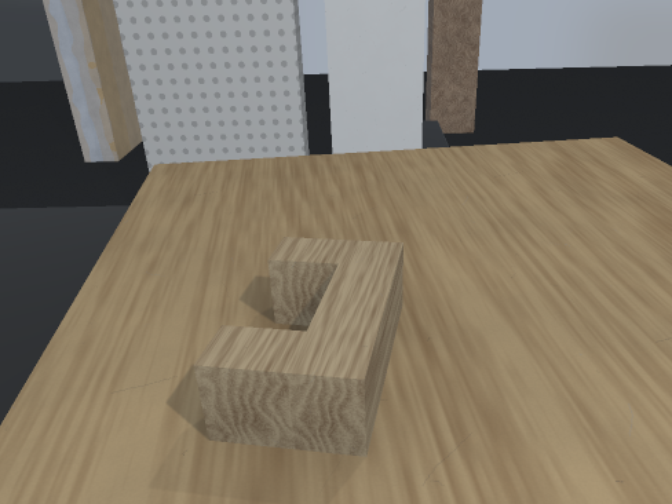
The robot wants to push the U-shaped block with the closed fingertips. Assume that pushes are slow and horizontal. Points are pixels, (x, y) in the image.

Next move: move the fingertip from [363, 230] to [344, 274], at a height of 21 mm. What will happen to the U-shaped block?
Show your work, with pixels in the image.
In the image, it goes mostly down.
The center of mass is at [330, 329]. Projected to the push's height, it's at [329, 311].
The push's line passes through the center of mass.
Pushing down, through the center of mass, slides it with almost no turn.
Answer: It slides along with almost no turn.
